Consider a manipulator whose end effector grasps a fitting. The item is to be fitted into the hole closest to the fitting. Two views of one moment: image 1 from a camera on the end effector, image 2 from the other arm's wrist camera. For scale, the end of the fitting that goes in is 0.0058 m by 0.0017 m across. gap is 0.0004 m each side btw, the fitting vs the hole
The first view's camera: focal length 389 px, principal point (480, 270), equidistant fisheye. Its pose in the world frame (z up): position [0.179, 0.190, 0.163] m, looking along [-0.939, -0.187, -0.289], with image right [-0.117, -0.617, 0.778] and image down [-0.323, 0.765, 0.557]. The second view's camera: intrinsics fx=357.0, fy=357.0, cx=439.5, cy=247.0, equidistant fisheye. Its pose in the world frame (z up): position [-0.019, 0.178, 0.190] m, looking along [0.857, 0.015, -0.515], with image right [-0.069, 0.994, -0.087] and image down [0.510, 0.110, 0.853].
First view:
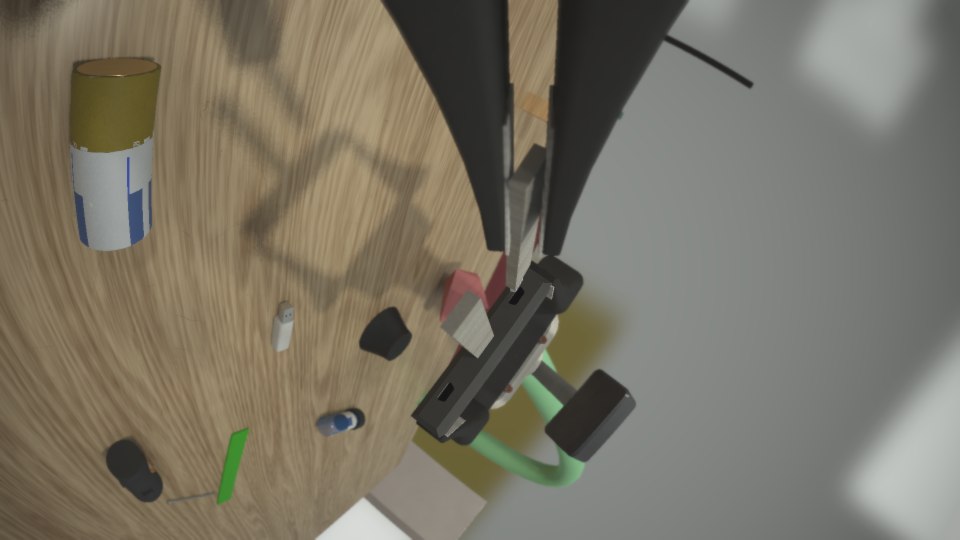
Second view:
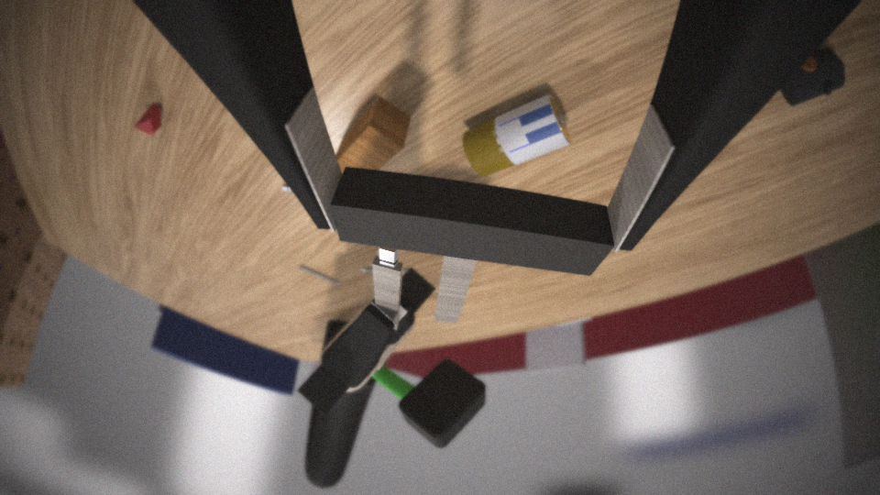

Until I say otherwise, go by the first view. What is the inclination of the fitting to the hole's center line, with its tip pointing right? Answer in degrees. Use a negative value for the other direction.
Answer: -2

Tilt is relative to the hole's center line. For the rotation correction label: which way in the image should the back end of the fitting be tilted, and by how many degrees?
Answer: Left, 2°

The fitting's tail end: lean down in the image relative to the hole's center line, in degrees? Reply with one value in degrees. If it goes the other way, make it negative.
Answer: -3

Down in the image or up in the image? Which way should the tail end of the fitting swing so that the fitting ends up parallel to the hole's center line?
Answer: down

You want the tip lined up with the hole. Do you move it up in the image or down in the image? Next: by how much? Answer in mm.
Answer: 1 mm down

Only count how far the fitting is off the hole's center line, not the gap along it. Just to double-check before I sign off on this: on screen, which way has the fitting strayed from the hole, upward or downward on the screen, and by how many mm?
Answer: Upward, 1 mm

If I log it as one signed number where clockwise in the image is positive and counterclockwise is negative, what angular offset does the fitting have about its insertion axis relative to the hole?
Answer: -6°

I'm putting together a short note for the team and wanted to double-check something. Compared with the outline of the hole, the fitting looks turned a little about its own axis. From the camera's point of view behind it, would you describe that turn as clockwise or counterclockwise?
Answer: Counterclockwise
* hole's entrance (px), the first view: (516, 296)
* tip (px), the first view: (516, 284)
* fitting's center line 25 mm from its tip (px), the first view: (520, 252)
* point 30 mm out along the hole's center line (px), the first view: (517, 268)
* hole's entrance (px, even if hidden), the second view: (389, 230)
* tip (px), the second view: (387, 248)
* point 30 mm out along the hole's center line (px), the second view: (393, 284)
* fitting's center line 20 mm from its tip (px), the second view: (387, 280)
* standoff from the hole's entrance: 10 mm
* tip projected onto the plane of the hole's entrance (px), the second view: (385, 227)
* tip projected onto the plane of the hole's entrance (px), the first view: (516, 292)

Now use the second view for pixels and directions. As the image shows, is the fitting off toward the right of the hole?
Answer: No

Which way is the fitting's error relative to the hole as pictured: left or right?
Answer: Left
